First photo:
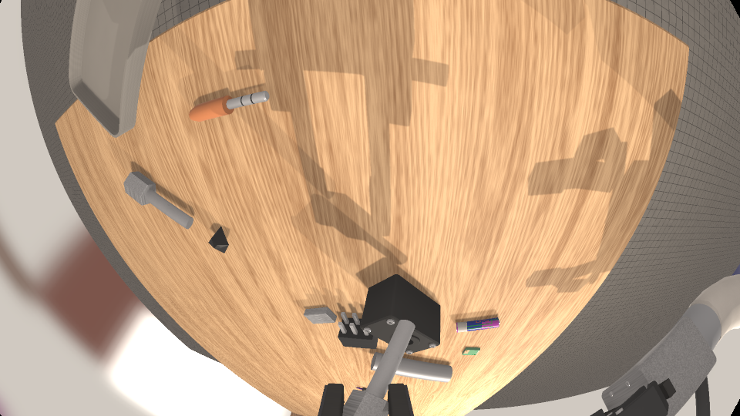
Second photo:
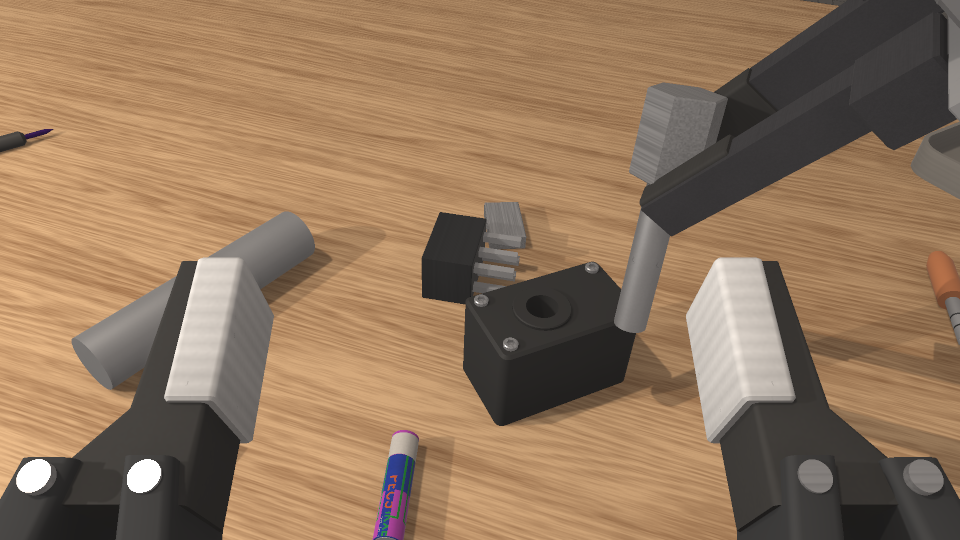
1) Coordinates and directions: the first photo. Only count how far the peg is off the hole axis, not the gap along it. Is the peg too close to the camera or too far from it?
Too close
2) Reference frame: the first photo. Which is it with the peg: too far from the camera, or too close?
Too close to the camera, 34.4 mm.
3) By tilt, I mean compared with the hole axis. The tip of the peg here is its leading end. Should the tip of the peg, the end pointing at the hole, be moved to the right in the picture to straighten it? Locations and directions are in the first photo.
No
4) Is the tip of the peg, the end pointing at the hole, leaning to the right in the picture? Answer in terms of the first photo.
Yes
